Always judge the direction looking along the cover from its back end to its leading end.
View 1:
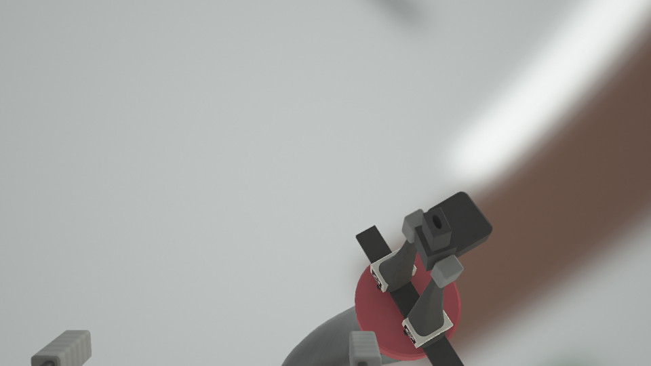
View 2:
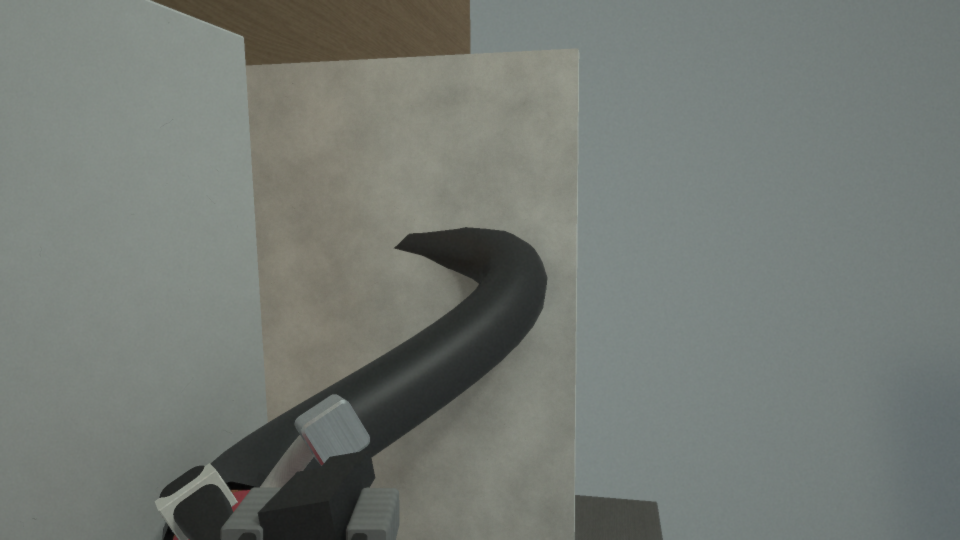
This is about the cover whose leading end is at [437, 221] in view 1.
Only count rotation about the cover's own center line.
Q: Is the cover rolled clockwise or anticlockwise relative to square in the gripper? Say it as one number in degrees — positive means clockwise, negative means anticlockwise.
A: -11.1
